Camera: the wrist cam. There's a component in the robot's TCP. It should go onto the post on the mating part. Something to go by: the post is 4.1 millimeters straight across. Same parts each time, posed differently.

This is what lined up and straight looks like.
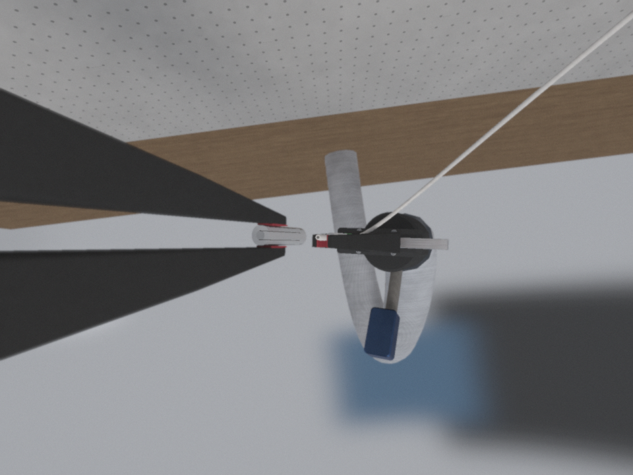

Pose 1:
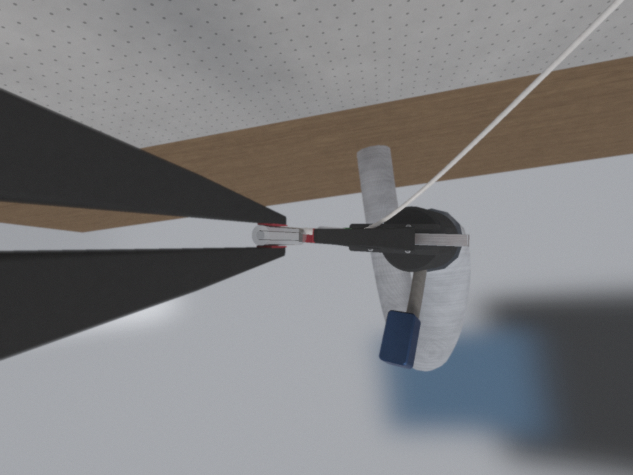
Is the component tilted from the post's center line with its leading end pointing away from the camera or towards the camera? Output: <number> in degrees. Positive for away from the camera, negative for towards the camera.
7.7
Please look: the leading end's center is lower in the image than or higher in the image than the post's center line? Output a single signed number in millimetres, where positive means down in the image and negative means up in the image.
3

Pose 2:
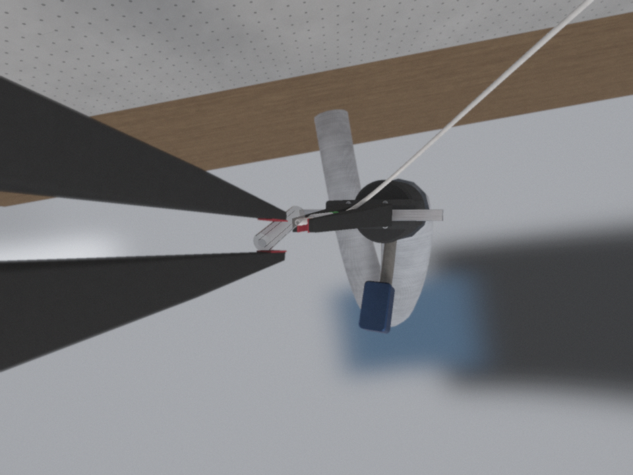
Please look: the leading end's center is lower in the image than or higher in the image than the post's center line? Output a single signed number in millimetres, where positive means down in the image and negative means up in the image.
-5

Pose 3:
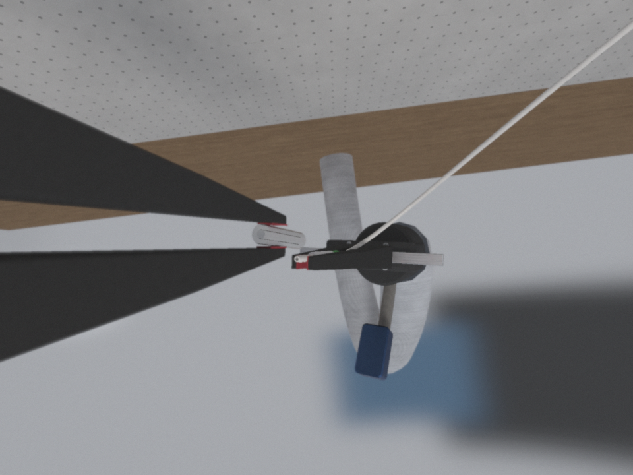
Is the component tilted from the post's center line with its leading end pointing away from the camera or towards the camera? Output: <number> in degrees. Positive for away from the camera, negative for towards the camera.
1.0
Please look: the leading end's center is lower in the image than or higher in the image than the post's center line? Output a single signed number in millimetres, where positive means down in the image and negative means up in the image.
-10

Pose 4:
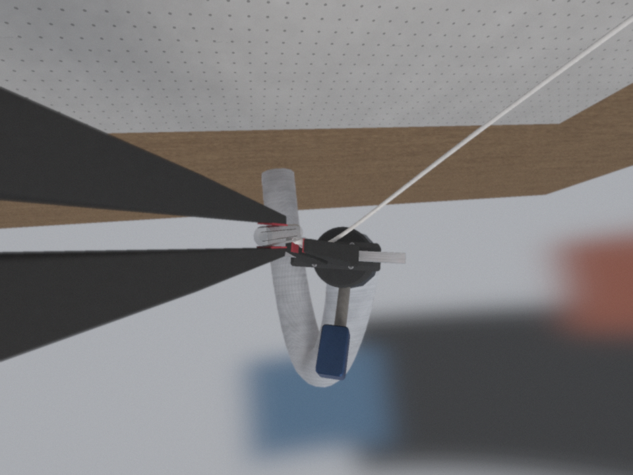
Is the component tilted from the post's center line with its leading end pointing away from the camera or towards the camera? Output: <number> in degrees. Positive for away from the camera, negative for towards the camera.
-4.2
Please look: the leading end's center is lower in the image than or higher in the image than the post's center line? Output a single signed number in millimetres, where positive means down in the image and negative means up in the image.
-4

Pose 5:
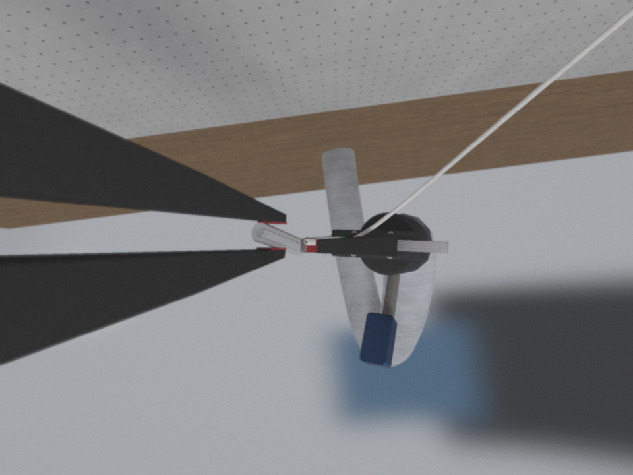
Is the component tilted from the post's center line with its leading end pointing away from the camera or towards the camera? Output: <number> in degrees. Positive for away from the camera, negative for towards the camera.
-1.7
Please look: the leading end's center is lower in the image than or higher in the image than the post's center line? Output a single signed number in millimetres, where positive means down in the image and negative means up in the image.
3

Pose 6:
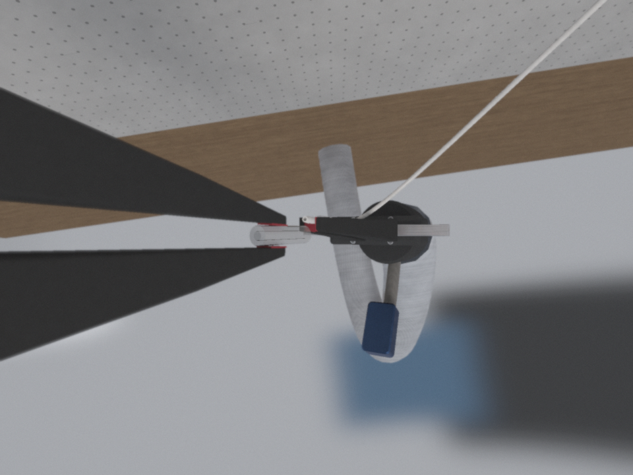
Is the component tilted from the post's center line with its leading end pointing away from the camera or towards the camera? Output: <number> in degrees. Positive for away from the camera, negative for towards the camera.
-7.8
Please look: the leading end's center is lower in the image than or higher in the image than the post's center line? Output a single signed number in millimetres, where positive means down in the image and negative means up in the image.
8
